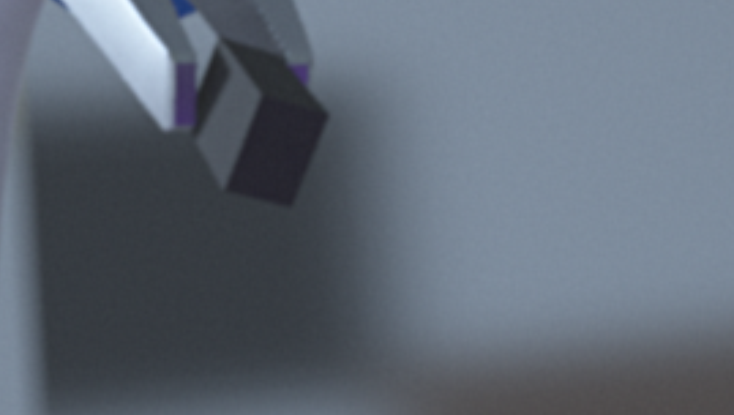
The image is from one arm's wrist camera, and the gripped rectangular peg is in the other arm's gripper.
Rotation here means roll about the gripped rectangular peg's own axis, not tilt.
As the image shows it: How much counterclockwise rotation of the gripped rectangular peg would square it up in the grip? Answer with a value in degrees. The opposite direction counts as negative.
17
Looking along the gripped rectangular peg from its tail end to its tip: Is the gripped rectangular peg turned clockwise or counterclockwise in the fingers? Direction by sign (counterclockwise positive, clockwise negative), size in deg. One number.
17
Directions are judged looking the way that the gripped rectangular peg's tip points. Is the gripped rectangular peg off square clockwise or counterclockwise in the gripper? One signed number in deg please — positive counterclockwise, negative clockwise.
17
